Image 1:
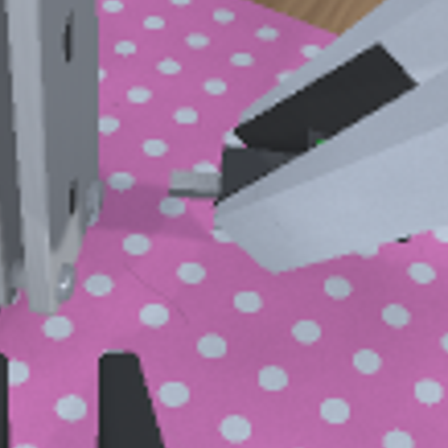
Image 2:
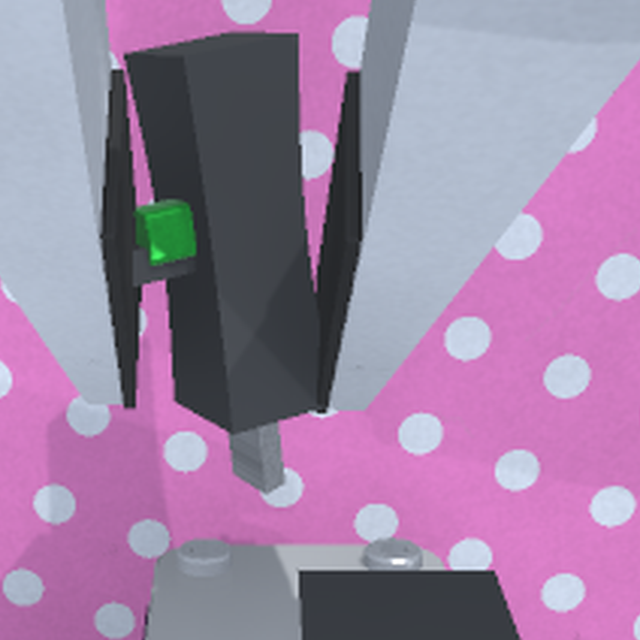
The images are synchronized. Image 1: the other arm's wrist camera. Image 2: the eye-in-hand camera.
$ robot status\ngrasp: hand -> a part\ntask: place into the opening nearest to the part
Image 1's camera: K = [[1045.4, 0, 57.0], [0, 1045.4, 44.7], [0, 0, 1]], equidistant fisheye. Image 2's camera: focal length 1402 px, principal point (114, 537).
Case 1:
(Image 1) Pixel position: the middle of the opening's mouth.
(72, 199)
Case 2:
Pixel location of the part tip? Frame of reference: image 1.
(170, 184)
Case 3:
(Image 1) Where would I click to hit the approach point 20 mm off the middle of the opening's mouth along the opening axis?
(195, 220)
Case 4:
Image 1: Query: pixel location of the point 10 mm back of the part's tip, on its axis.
(231, 189)
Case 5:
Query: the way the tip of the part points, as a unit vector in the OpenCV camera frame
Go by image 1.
[-0.99, -0.07, 0.13]
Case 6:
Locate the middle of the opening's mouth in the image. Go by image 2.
(324, 613)
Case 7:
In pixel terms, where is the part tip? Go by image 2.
(262, 481)
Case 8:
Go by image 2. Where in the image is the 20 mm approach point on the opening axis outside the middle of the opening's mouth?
(329, 426)
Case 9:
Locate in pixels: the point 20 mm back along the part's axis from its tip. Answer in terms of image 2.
(237, 278)
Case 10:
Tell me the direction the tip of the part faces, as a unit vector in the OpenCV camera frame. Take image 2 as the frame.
[0.16, 0.91, 0.40]
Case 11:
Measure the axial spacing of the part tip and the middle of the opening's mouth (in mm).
14.7
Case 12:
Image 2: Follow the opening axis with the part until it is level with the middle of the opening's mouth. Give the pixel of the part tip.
(261, 616)
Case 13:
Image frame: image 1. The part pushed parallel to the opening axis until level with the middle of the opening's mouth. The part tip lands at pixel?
(82, 169)
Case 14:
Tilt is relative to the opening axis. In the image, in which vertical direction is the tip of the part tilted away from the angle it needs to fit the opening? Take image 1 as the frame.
Down
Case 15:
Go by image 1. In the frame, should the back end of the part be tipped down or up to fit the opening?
down
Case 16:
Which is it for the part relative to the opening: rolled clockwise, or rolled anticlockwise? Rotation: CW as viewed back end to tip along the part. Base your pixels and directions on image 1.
anticlockwise
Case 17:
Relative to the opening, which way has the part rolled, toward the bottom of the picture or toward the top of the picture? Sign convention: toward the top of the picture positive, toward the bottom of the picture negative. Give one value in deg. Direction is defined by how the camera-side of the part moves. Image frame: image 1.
-27
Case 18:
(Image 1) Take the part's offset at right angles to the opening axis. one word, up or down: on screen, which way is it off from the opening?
up
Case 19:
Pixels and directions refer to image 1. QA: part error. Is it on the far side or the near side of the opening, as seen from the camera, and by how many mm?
Far side, 4.0 mm
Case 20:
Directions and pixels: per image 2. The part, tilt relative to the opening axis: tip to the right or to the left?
right
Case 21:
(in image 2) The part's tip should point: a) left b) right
a
